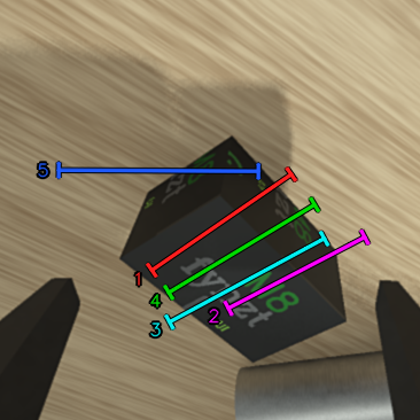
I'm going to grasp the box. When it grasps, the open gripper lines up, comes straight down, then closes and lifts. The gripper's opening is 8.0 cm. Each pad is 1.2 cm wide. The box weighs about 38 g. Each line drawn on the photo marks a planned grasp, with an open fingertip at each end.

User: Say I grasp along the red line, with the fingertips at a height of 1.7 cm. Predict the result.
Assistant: It's held firmly, and lifts cleanly.
